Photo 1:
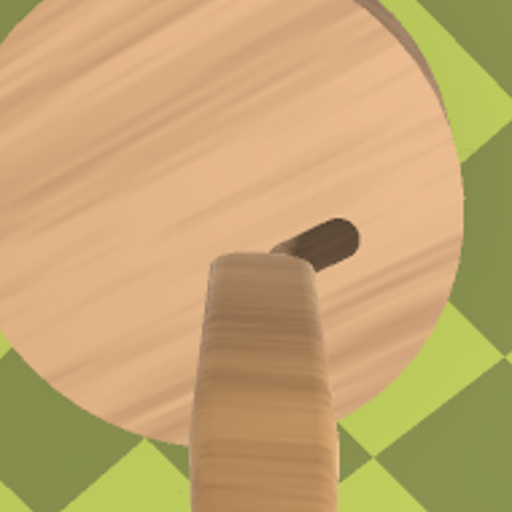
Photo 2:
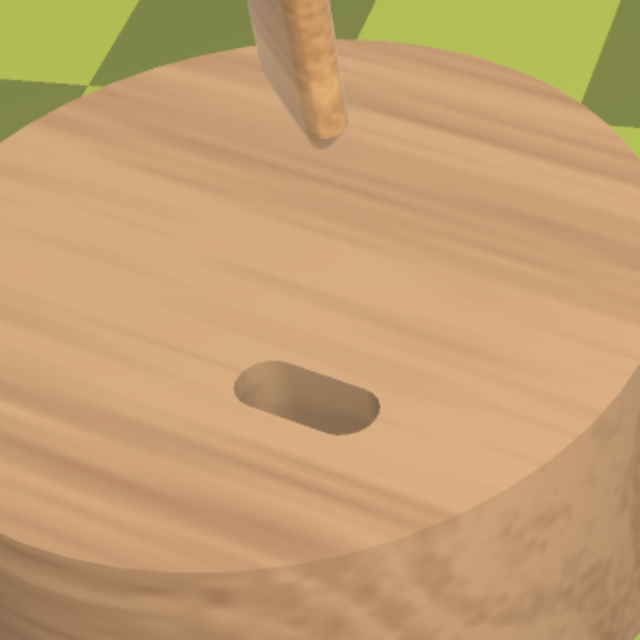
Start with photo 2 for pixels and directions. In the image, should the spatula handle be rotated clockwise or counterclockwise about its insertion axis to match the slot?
counterclockwise

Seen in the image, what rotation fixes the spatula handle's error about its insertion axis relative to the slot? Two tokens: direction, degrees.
anticlockwise 32

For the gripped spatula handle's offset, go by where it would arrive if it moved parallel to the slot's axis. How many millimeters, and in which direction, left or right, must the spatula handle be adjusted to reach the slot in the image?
6 mm, left

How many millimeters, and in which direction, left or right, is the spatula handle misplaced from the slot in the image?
6 mm, right

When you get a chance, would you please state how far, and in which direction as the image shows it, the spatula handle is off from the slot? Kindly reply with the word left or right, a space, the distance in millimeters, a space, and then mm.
right 6 mm

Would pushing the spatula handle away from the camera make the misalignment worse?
Yes

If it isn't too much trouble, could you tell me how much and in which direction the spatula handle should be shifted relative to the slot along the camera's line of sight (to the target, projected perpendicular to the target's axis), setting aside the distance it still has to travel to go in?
7 mm toward the camera

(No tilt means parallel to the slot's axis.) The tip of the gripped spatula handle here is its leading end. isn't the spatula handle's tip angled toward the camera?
no
